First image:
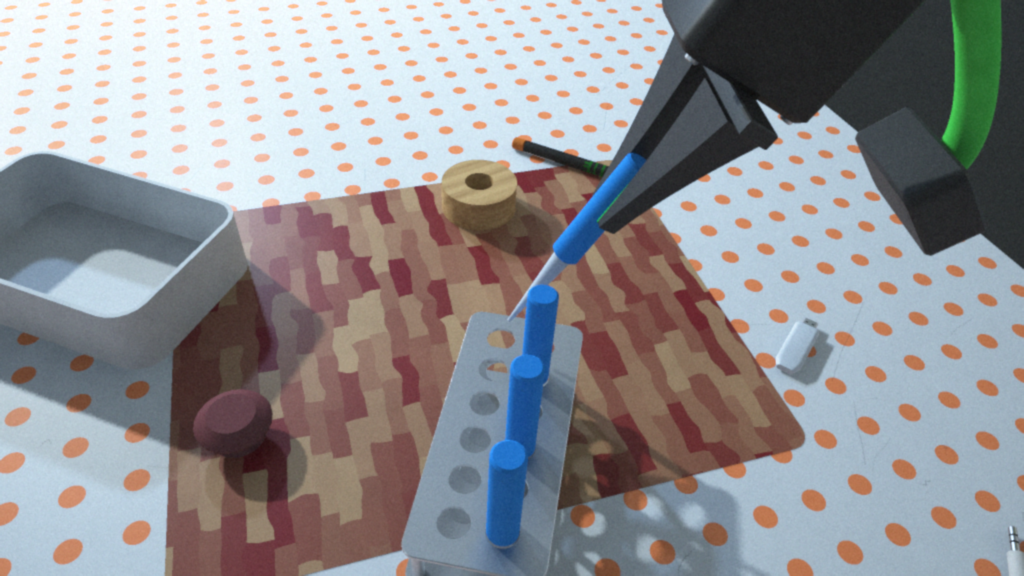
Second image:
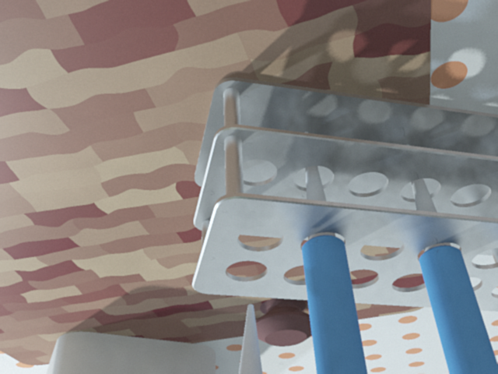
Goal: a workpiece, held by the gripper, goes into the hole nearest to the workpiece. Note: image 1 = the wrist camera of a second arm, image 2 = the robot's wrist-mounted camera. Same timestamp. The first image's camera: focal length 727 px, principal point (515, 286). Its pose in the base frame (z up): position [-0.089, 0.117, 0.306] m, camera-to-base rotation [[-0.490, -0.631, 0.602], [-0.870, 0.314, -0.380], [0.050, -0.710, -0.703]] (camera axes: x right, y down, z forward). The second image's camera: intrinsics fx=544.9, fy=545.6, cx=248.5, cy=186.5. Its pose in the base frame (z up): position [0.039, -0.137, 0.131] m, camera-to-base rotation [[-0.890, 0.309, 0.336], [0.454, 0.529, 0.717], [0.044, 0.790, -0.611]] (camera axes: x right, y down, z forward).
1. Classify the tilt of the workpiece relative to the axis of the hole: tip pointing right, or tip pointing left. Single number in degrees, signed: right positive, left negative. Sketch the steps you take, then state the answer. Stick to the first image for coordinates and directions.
Tip at (509, 320)
50 mm back along its center line: (571, 246)
If it were straight, that would be at (514, 238)
The difference has a component of 57.8 px right
At about 2.4 px/mm, that's 57.8 / 2.4 = 24.1 mm
Its back end leans asin(24.1 / 50) = 29° that way, so its tip points left
Final answer: -29
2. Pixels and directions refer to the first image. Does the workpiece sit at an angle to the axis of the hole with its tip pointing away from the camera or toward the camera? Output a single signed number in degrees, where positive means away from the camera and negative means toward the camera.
-5
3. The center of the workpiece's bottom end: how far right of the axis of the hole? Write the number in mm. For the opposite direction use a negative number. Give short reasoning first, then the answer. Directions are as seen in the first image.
Tip at (509, 320), hole at (501, 338)
Gap along the axis ≈ 13.4 mm
Pushed straight in, it lands at (507, 339)
Its miss has a component of 6.7 px right
Scale that way ≈ 2.12 px/mm
Offset = 6.7 / 2.12 = 3.2 mm
Final answer: 3.2
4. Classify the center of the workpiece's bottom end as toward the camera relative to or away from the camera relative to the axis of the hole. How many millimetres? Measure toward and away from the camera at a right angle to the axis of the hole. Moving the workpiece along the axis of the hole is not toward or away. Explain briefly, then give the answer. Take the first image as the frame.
The first image: tip at (509, 320), hole at (501, 338)
The second image: tip at (250, 306), hole at (246, 271)
Let g be the gap along the axis, d the offset away from the first image's camera, and s the offset to the right in the first image
s ≈ 3.2 mm
In the first image it looks 8.5 mm out along the axis: 0.66 g + 0.75 d - 0.01 s = 8.5
In the second image it looks 10.3 mm out along the axis: 0.88 g - 0.05 d - 0.48 s = 10.3
Solving: g = 13.4 mm, d = -0.4 mm
Final answer: Toward, 0.4 mm
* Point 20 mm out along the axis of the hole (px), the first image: (502, 309)
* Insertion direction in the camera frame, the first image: [-0.05, 0.71, 0.70]
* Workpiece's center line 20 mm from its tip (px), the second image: (250, 352)
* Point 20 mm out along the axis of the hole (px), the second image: (249, 332)
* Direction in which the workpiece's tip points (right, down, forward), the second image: [0.00, -0.39, 0.92]
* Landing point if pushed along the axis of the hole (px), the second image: (248, 266)
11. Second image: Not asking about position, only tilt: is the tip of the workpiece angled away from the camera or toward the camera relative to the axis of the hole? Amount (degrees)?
Away, 29°
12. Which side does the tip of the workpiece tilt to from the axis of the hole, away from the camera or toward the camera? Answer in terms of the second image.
Away
